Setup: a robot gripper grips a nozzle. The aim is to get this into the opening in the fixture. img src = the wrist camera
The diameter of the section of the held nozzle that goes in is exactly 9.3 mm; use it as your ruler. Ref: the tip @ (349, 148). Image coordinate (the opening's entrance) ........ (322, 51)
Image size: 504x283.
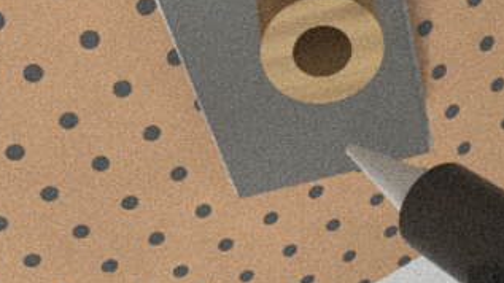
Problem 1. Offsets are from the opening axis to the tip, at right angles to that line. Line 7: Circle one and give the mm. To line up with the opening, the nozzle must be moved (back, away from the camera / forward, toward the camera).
Forward, toward the camera, 1.0 mm
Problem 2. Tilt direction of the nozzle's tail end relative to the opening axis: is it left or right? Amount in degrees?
right, 29 deg
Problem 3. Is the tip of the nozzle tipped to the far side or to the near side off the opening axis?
far side
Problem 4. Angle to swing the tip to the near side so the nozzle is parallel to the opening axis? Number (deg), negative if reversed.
8
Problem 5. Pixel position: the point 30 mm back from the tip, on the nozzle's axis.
(459, 221)
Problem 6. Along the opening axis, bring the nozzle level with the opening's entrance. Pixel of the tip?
(334, 54)
